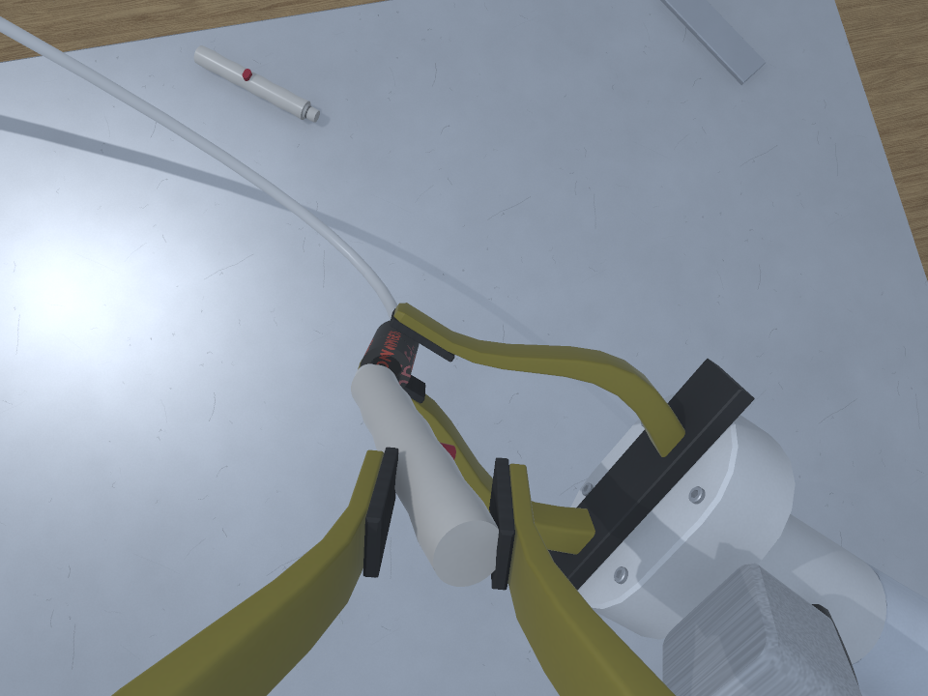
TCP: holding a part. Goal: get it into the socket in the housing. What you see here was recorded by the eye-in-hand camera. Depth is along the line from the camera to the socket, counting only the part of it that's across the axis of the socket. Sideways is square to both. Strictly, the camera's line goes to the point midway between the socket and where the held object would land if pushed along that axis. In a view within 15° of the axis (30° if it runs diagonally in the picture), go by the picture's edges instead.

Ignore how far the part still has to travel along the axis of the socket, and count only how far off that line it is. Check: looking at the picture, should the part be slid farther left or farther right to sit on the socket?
Farther right

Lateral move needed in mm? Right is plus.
3.3 mm

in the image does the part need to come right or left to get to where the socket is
right

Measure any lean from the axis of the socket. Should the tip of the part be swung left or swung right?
It should be swung right.

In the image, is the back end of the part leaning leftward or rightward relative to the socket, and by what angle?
Rightward, 18°

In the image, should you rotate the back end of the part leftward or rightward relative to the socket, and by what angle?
Leftward, 18°

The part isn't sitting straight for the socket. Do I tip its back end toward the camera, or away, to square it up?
Away

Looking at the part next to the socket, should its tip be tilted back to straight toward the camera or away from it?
Its tip should be tilted back toward the camera.

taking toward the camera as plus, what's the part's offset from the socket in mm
-2.8 mm

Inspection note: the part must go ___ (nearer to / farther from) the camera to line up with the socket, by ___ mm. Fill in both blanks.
Nearer to, 2.8 mm
